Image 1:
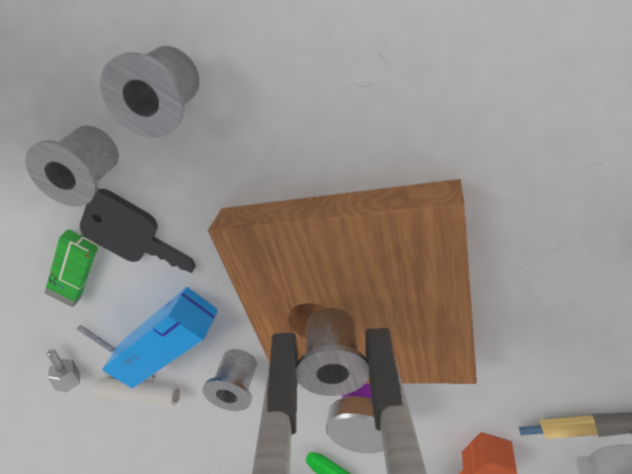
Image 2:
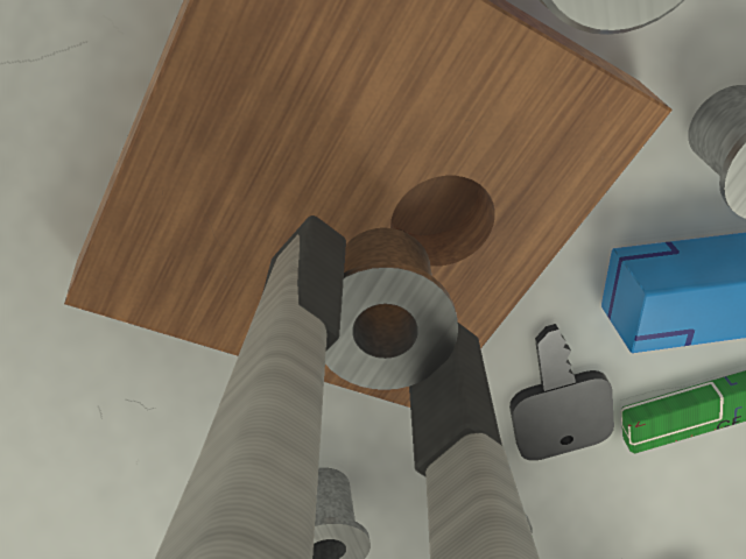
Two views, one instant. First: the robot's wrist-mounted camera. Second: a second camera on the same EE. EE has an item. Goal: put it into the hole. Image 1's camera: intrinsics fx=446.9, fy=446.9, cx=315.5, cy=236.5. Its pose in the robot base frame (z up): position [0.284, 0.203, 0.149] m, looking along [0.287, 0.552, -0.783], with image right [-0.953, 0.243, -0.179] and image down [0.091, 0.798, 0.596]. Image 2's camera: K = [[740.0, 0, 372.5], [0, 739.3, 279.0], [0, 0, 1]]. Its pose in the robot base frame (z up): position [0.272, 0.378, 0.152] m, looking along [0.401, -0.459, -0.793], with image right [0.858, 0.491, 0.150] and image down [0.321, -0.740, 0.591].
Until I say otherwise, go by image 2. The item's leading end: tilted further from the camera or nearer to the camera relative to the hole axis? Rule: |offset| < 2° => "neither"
further
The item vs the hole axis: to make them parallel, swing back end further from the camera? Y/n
yes
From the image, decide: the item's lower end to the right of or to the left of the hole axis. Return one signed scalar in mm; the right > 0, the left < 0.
-13.7
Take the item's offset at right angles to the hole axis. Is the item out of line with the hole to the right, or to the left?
left
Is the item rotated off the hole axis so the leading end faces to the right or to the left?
right
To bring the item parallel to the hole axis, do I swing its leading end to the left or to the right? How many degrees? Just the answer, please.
6° left
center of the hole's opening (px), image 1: [313, 322]
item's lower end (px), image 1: [330, 325]
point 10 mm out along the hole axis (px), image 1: [308, 342]
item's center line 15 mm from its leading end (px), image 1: [331, 359]
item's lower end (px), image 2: [383, 270]
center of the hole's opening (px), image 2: [443, 222]
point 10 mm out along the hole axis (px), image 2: [455, 251]
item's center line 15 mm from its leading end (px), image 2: [384, 312]
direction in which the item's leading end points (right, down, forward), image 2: [0.00, -0.49, 0.87]
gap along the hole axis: 10.3 mm
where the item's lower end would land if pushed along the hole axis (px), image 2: [375, 239]
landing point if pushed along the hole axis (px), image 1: [334, 304]
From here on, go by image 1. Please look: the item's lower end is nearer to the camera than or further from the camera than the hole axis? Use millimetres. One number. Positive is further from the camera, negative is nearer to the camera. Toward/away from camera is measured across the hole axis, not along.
-12.3
